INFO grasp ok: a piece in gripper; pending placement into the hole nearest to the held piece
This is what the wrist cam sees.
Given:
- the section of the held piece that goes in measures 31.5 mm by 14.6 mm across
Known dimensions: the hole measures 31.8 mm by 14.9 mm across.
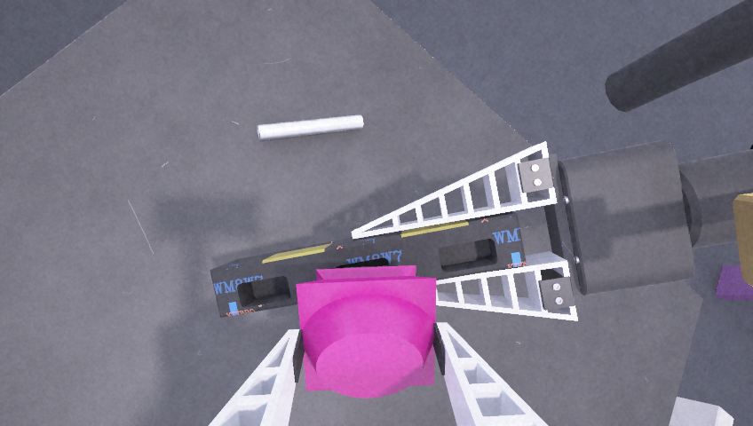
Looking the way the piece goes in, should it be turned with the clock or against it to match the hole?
Against it
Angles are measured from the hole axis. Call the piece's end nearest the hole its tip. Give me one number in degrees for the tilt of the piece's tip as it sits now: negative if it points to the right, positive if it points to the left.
+7.7°
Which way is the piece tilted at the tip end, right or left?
Left
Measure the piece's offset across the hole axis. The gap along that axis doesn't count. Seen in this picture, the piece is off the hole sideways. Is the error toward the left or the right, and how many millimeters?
Toward the right, 2.6 mm
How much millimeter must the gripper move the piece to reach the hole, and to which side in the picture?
2.6 mm to the left
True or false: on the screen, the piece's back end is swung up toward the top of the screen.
False
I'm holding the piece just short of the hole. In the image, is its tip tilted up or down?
Up
